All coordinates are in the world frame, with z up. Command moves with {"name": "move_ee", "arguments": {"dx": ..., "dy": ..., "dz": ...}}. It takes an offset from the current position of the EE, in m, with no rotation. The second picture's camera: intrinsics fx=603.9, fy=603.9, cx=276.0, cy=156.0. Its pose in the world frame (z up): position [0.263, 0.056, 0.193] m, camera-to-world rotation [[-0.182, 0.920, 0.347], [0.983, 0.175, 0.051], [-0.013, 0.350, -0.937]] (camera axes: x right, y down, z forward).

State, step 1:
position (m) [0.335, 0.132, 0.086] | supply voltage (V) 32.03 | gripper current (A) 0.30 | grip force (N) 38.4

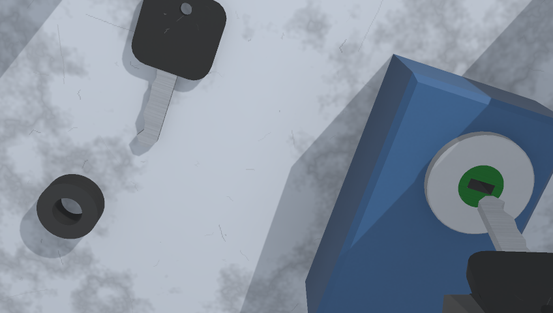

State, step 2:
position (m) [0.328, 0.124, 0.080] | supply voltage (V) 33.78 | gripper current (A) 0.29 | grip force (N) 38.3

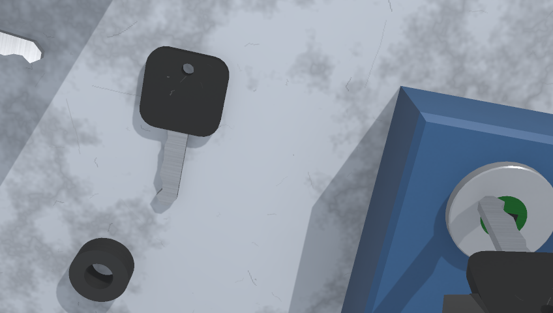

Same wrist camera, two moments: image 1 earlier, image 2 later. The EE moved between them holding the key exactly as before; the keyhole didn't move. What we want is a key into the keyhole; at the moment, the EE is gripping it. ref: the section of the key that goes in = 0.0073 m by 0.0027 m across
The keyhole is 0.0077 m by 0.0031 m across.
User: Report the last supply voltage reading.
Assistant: 33.78 V
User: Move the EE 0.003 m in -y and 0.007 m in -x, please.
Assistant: {"name": "move_ee", "arguments": {"dx": -0.007, "dy": -0.003, "dz": 0.000}}
